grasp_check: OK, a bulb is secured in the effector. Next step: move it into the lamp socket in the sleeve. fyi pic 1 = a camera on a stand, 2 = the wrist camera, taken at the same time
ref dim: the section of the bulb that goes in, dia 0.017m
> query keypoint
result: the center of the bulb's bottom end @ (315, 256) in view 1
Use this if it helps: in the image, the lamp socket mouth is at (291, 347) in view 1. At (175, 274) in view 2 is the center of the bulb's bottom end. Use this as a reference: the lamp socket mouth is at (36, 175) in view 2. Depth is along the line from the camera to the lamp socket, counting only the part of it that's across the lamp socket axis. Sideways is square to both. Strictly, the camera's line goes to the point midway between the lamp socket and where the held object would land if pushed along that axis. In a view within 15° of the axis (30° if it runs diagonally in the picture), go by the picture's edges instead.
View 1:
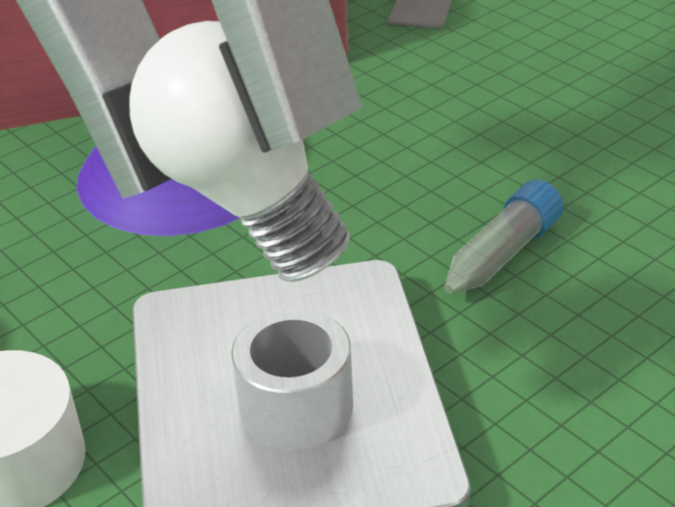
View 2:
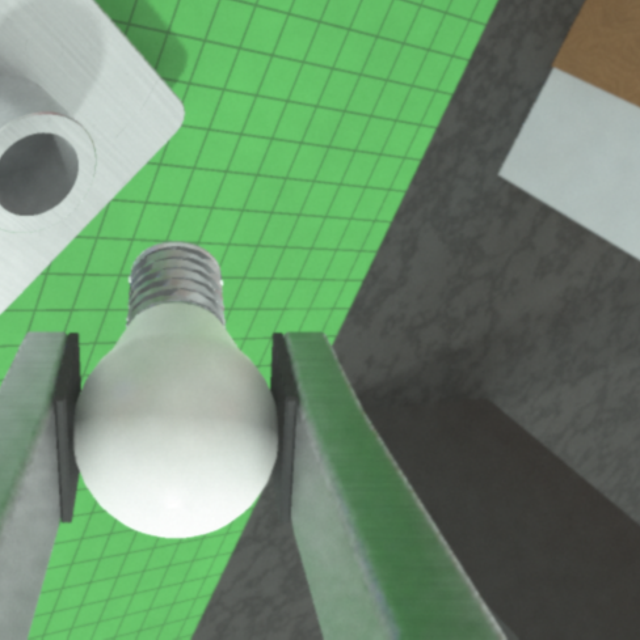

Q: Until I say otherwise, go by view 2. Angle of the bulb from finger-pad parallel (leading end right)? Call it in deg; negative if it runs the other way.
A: 0

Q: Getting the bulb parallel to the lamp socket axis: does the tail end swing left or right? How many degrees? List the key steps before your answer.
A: Leading end at (175, 274)
50 mm back along its center line: (175, 507)
If it were straight, that would be at (352, 457)
The difference has a component of 161.8 px left
At about 7.08 px/mm, that's 161.8 / 7.08 = 22.9 mm
Its tail end leans asin(22.9 / 50) = 27° that way, so its leading end points right
Answer: right, 27°

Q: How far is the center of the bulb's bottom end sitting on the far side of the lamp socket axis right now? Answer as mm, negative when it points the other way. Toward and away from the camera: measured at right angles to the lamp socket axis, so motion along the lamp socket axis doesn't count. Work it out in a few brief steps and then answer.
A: View 2: leading end at (175, 274), lamp socket at (36, 175)
View 1: leading end at (315, 256), lamp socket at (291, 347)
Let g be the gap along the axis, d the offset away from view 2's camera, and s the offset to the right in view 2
s ≈ 6.4 mm
In view 2 it looks 29.8 mm out along the axis: 0.6 g + 0.8 d - 0.02 s = 29.8
In view 1 it looks 17.5 mm out along the axis: 0.72 g - 0.69 d = 17.5
Solving: g = 35.0 mm, d = 11.2 mm
Answer: +11.2
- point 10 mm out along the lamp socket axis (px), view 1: (288, 314)
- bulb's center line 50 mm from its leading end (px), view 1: (172, 44)
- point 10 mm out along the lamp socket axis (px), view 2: (57, 198)
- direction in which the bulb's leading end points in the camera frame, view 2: [0.00, -0.63, 0.78]
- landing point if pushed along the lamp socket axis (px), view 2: (89, 185)
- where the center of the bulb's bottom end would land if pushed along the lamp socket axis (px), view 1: (323, 380)
